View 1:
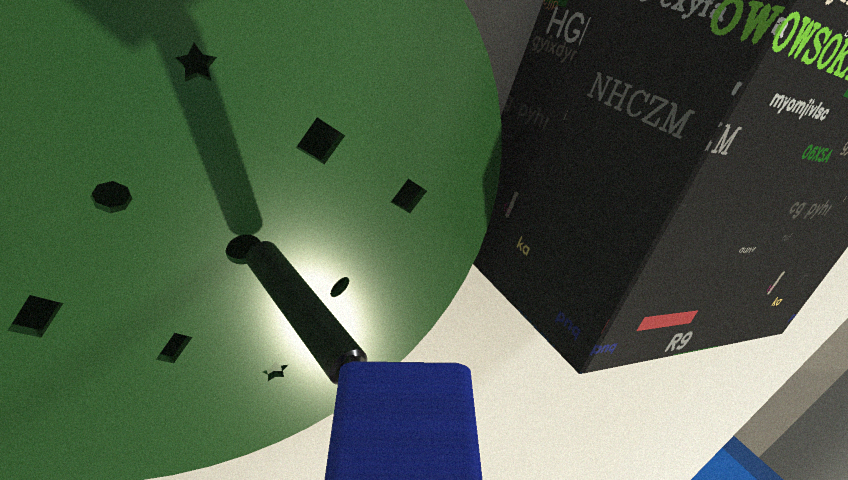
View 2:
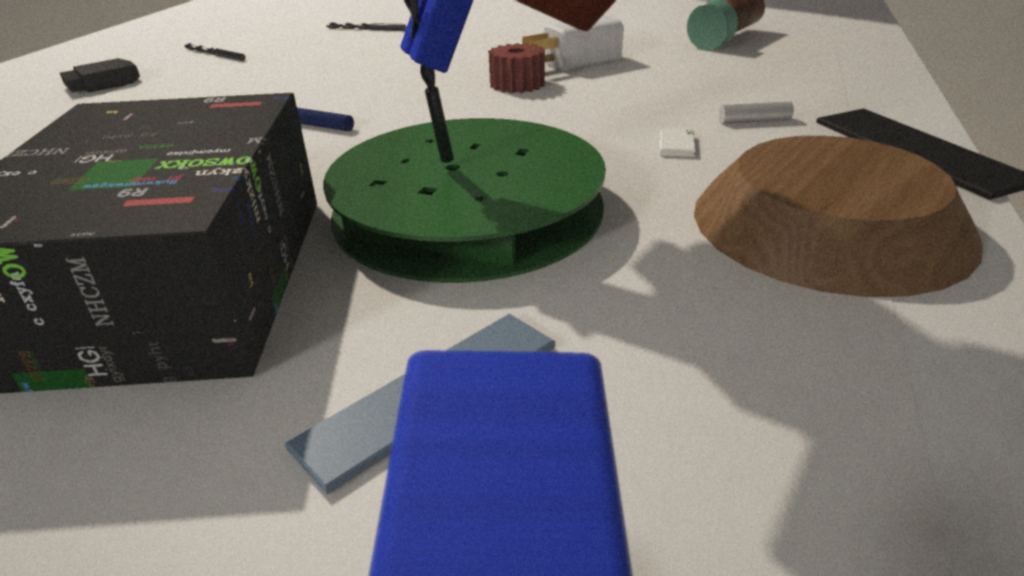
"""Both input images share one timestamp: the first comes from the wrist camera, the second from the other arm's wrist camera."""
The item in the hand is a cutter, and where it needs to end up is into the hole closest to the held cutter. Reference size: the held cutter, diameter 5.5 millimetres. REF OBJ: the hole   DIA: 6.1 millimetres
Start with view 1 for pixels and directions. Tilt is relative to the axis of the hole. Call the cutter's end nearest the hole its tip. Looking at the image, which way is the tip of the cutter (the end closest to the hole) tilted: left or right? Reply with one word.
left

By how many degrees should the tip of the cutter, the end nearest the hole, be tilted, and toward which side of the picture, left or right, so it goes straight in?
7.8° to the right

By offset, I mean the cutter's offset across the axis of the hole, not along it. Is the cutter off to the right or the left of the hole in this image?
The right

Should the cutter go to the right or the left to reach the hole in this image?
The left
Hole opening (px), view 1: [244, 249]
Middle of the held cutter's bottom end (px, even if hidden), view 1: [261, 254]
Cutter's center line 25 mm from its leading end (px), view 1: [330, 344]
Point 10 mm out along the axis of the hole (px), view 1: [258, 283]
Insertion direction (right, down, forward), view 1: [-0.45, -0.52, 0.72]
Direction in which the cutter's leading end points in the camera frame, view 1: [-0.57, -0.46, 0.68]
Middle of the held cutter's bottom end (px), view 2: [447, 160]
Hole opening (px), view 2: [452, 167]
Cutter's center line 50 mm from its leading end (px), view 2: [419, 36]
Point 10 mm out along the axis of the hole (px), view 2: [450, 144]
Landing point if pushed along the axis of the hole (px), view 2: [448, 169]
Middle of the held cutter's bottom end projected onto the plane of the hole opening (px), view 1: [255, 242]

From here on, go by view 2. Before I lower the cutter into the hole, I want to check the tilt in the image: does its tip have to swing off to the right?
No

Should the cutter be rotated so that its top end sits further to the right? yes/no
yes
